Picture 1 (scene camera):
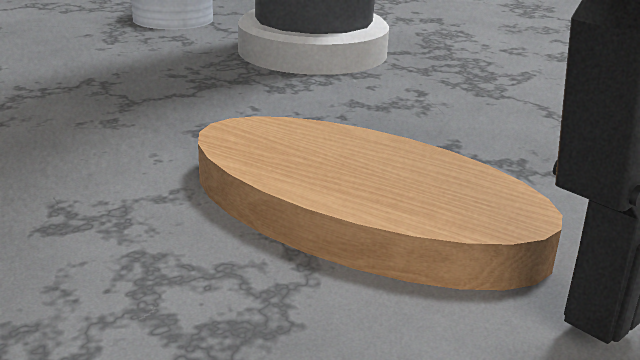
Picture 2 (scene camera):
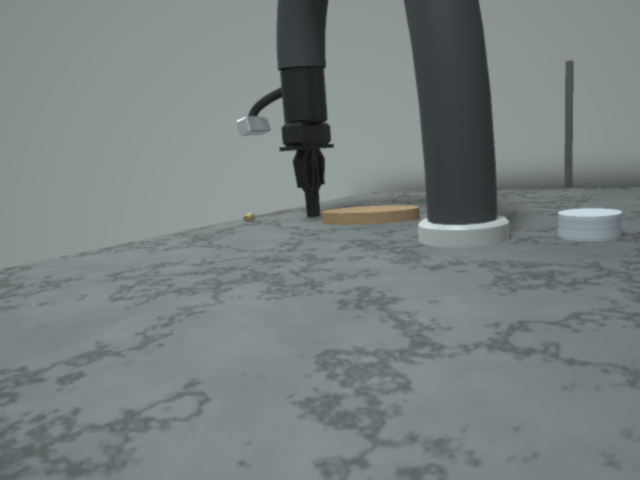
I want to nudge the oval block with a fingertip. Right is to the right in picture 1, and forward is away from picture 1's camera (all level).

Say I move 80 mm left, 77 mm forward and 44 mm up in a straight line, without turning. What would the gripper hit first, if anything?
The oval block
